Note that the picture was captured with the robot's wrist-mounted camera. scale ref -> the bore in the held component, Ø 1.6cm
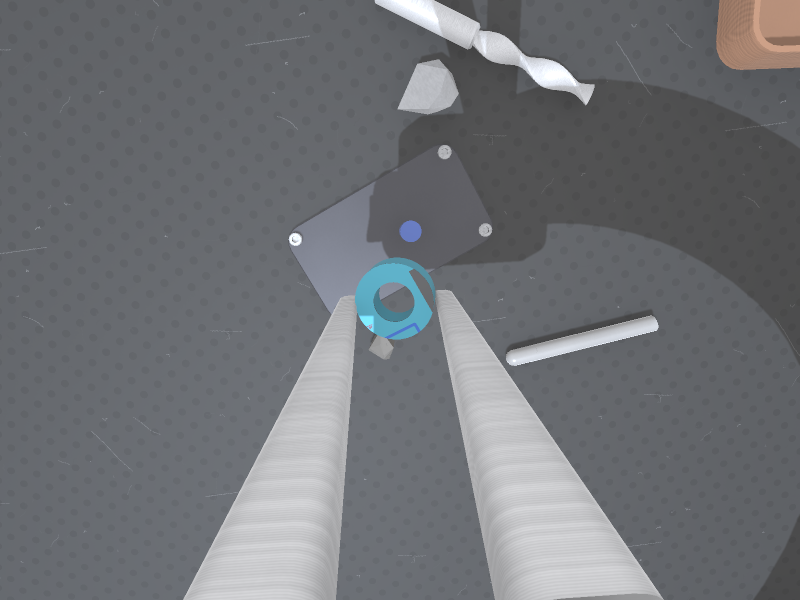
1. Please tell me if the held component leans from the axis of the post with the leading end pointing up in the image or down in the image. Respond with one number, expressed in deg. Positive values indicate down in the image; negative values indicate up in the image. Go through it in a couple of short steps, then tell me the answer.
Leading end at [398, 294]
10 mm back along its center line: [394, 301]
If it were straight, that would be at [398, 298]
The difference has a component of 3.0 px down in the image
At about 2.54 px/mm, that's 3.0 / 2.54 = 1.2 mm
Its rear end leans asin(1.2 / 10) = 7° that way, so its leading end points up in the image
So: -7

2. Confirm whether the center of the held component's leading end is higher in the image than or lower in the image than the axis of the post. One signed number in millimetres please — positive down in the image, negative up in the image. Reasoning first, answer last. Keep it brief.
Leading end at [398, 294], post at [410, 231]
Gap along the axis ≈ 14.6 mm
Pushed straight on, it lands at [397, 289]
Its miss has a component of 57.6 px down in the image
Scale that way ≈ 2.27 px/mm
Offset = 57.6 / 2.27 = 25.4 mm
So: 25.4

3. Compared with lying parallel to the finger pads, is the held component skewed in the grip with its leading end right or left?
Right

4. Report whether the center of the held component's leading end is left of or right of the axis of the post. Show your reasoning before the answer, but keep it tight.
Leading end at [398, 294], post at [410, 231]
Gap along the axis ≈ 14.6 mm
Pushed straight on, it lands at [397, 289]
Its miss has a component of 13.0 px left
Scale that way ≈ 2.27 px/mm
Offset = 13.0 / 2.27 = 5.7 mm
So: Left

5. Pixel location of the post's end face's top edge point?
[410, 220]

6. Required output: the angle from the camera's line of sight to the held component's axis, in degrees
18

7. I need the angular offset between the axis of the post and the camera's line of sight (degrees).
3
